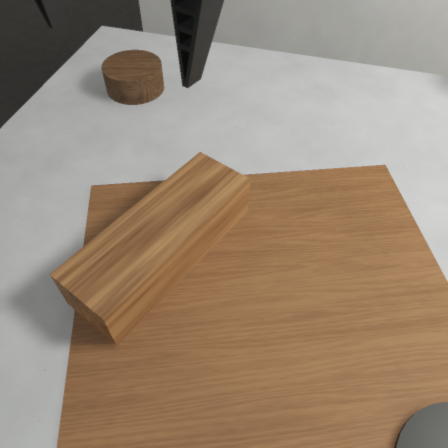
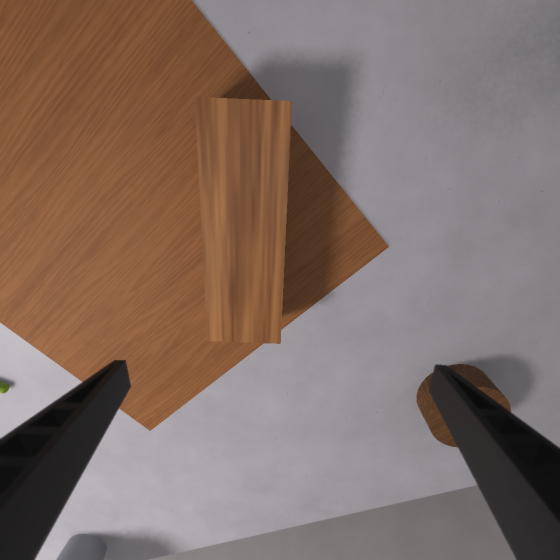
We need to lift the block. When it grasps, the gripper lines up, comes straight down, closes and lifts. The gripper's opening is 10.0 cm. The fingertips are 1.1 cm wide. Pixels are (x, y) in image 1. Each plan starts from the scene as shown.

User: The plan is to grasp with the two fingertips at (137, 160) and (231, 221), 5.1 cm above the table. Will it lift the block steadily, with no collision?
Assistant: No.

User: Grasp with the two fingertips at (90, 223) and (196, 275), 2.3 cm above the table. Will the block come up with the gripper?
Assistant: Yes

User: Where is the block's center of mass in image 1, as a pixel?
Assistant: (162, 238)

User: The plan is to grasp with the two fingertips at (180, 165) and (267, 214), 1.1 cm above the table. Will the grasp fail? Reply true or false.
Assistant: false

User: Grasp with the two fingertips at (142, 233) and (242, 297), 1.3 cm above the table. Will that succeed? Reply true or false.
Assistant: false

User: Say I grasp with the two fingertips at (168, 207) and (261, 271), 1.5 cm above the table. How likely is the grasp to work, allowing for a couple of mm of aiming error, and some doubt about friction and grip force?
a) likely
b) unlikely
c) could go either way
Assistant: b
